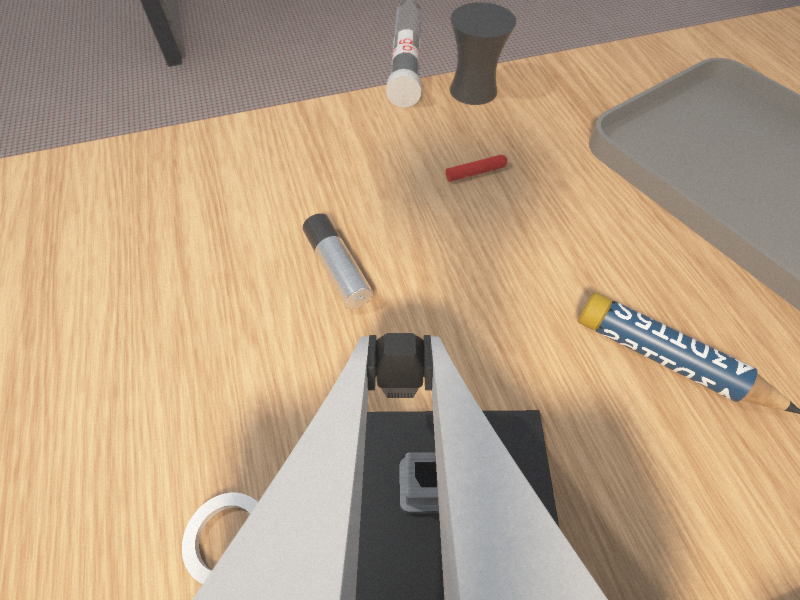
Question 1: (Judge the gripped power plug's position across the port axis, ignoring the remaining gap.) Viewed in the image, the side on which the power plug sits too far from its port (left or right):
Left

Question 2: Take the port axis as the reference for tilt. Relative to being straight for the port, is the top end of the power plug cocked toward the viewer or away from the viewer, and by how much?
Away from the viewer, 4°

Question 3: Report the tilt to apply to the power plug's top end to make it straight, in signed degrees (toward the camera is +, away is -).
+4°

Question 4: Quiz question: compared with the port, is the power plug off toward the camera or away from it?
Away from it
